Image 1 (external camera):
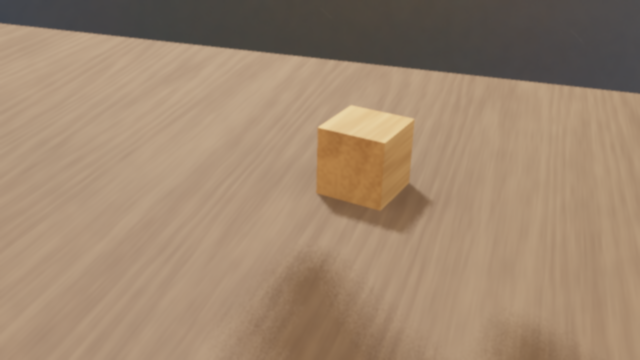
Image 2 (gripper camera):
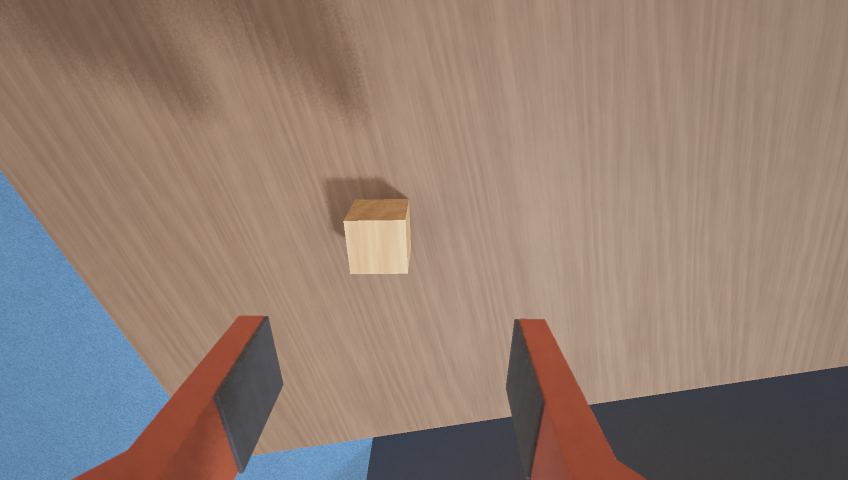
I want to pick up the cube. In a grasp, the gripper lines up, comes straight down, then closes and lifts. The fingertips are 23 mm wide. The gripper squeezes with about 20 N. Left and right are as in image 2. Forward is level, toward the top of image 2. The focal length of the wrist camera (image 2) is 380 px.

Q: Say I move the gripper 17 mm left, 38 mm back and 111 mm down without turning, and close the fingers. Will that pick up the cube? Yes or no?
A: Yes
